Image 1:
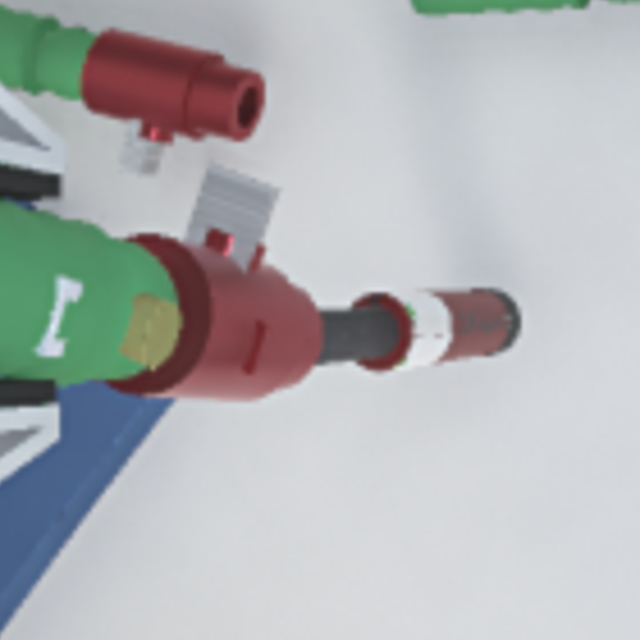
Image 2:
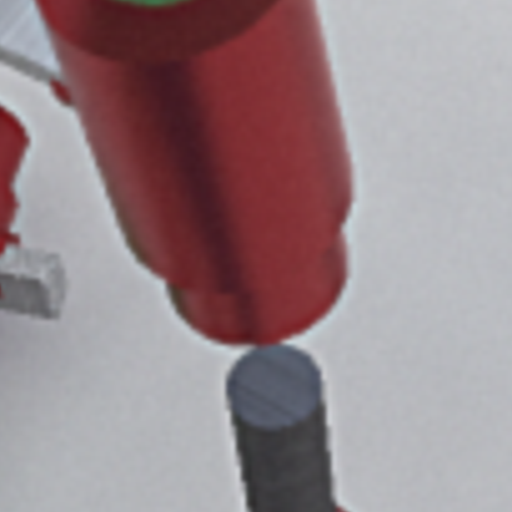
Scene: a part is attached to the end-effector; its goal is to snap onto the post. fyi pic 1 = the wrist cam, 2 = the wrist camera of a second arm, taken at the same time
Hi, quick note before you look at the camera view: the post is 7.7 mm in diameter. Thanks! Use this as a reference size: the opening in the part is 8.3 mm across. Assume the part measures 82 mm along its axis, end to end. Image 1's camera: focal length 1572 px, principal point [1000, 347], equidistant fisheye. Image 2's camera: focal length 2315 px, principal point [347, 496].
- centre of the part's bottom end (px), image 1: [274, 335]
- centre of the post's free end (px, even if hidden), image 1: [296, 339]
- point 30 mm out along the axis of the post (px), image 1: [191, 349]
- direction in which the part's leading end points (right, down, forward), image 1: [-0.02, 0.06, 1.00]
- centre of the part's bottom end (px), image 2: [258, 270]
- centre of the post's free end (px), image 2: [274, 385]
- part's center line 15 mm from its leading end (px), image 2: [221, 146]
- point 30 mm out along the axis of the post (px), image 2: [242, 159]
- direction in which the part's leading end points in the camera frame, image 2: [0.14, 0.49, 0.86]
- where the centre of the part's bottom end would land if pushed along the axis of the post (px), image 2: [270, 355]
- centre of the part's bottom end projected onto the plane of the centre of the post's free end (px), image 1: [313, 331]

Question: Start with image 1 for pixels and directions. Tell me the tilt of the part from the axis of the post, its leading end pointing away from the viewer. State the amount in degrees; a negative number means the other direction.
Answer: 1

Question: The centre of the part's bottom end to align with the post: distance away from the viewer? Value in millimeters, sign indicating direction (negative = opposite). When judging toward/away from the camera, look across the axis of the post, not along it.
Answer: 3

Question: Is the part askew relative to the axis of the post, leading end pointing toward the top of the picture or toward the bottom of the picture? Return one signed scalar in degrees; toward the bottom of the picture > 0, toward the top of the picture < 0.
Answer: 6

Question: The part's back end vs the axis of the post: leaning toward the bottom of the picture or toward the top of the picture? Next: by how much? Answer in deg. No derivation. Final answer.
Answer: up, 6°

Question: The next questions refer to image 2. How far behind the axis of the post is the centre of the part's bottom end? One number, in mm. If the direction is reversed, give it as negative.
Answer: 3

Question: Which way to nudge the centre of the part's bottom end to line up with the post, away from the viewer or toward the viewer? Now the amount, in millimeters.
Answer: toward, 3 mm

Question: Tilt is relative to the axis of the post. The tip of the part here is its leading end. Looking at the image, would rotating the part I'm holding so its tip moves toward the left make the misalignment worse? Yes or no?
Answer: No

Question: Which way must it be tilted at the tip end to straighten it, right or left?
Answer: left
